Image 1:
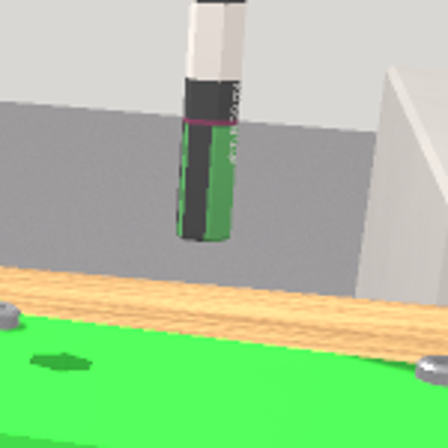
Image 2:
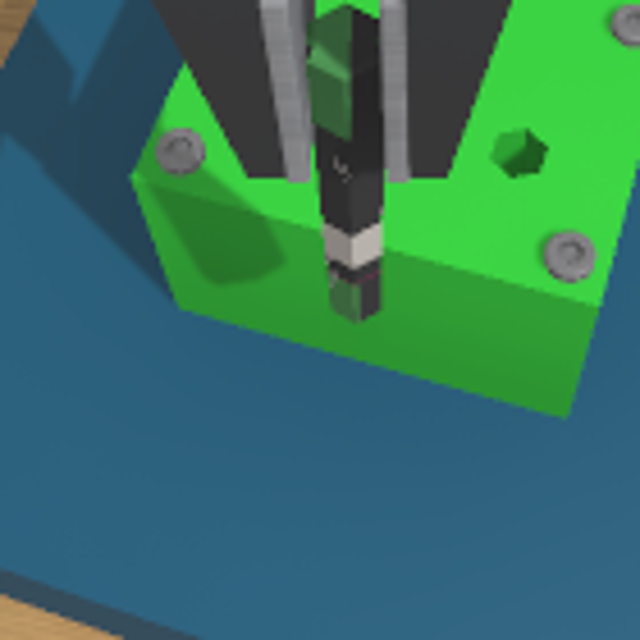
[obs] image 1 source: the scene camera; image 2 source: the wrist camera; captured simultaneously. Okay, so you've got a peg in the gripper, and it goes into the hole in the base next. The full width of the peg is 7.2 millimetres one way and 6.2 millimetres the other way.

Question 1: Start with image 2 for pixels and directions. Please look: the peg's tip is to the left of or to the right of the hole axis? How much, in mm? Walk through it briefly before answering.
Tip at [356, 297], hole at [519, 153]
Gap along the axis ≈ 9.4 mm
Pushed straight in, it lands at [359, 328]
Its miss has a component of 153.4 px to the left
Scale that way ≈ 7.56 px/mm
Offset = 153.4 / 7.56 = 20.3 mm
=> left, 20.3 mm
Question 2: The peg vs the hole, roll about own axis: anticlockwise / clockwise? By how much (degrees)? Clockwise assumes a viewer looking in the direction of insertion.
anticlockwise, 17°
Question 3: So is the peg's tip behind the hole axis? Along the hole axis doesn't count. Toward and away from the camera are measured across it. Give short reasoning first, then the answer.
Image 2: tip at [356, 297], hole at [519, 153]
Image 1: tip at [202, 238], hole at [61, 362]
Let g be the gap along the axis, d the offset away from image 2's camera, and s the offset to the right in image 2
s ≈ -20.3 mm
In image 2 it looks -19.9 mm out along the axis: 0.52 g + 0.85 d + 0.09 s = -19.9
In image 1 it looks 17.3 mm out along the axis: 0.96 g - 0.27 d - 0.04 s = 17.3
Solving: g = 9.6 mm, d = -27.1 mm
=> no
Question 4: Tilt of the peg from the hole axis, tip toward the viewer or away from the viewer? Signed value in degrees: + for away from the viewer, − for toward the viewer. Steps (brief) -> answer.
If it were straight, the peg would be seen about 25° from end-on
It's seen about 19° from end-on
Its top leans 25 - 19 = 6° toward the viewer, so its tip points away from the viewer
=> 6
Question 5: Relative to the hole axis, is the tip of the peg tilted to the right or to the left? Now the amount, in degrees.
left, 2°
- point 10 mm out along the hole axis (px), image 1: [69, 281]
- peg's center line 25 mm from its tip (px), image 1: [215, 40]
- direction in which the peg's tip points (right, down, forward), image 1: [-0.03, 0.97, 0.23]
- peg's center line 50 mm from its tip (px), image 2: [348, 117]
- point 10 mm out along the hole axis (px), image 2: [523, 114]
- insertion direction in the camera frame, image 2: [-0.01, 0.43, 0.90]
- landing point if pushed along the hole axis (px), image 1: [193, 310]
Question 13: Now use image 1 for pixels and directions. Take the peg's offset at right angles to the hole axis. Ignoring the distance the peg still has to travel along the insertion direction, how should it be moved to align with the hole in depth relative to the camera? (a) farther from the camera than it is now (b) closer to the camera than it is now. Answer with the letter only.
b
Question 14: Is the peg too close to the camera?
No.
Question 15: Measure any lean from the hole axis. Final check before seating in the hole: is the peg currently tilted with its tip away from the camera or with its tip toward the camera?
It is tilted with its tip 6° toward the camera.
